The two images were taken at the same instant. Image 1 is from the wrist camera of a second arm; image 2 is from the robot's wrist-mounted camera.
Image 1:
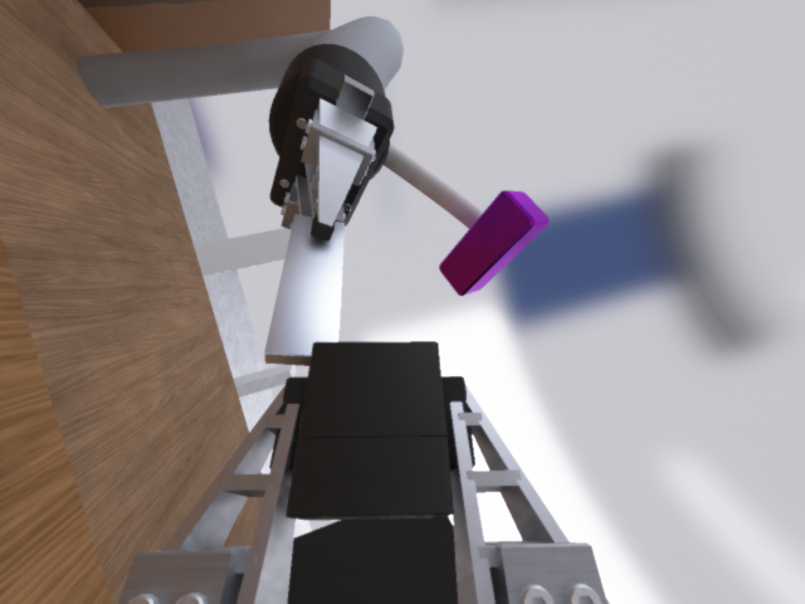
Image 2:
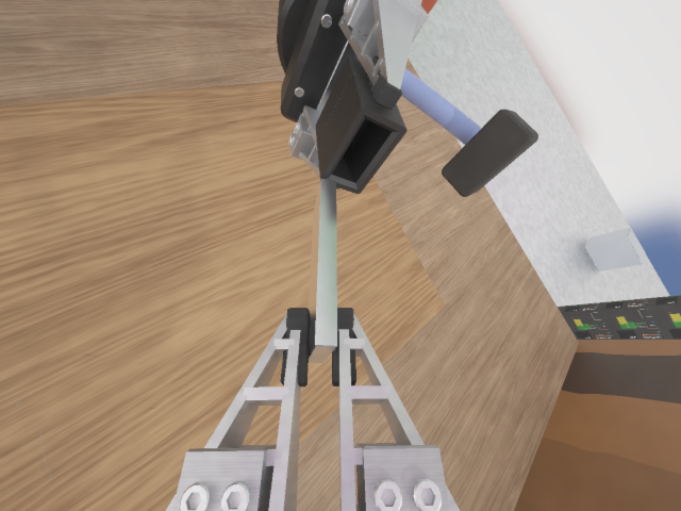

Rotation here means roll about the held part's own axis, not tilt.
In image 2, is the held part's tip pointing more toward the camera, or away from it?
Away
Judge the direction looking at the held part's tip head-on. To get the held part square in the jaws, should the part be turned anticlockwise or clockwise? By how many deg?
Clockwise, 12°
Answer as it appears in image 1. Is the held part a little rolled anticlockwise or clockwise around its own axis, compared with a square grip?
Anticlockwise
